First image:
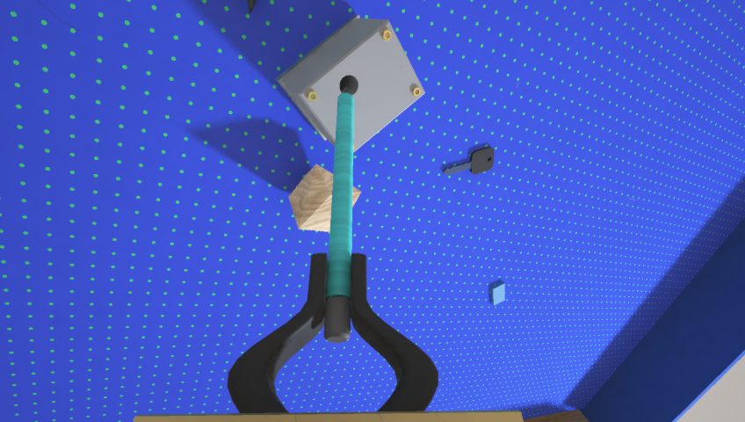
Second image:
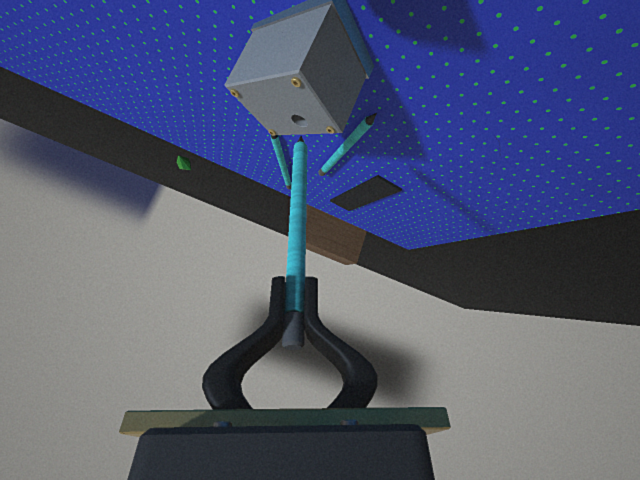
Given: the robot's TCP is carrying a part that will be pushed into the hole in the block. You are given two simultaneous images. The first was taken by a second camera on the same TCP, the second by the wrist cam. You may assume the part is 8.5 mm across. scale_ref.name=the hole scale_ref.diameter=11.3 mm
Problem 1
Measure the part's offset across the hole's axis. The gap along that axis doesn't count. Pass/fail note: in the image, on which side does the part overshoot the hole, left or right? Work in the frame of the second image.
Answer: Right
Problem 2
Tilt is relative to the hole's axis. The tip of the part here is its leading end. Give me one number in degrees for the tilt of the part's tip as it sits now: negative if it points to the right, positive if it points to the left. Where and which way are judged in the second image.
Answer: +12°
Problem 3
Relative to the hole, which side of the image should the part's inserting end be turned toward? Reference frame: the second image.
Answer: Right
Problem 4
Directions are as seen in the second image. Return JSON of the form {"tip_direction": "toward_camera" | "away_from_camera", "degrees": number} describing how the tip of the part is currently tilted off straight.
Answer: {"tip_direction": "away_from_camera", "degrees": 30}
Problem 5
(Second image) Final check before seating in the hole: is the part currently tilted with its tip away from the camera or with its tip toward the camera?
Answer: It is tilted with its tip 30° away from the camera.
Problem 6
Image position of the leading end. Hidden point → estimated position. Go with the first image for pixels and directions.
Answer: [346, 86]
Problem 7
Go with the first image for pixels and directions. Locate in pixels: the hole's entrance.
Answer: [348, 85]
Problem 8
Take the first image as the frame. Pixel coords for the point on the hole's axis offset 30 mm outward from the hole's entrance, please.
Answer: [369, 95]
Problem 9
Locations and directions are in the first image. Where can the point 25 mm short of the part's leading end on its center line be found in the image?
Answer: [345, 116]
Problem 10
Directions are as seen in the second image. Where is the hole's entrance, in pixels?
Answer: [299, 121]
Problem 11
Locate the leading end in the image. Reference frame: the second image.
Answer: [301, 136]
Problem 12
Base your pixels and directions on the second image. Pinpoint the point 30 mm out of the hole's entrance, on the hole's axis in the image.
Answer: [281, 160]
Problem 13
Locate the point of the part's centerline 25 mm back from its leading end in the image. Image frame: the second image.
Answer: [300, 161]
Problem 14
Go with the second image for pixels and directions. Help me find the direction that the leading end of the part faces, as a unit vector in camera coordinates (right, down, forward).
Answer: [-0.02, -0.80, 0.60]
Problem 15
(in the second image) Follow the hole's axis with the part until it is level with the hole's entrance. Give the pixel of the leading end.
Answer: [306, 124]
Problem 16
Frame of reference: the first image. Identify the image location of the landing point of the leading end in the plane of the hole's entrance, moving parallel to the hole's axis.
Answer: [340, 83]
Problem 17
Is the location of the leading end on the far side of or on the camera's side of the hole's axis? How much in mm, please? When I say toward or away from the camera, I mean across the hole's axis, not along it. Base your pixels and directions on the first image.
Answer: 5 mm to the camera's side
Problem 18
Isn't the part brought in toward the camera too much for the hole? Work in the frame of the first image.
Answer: Yes
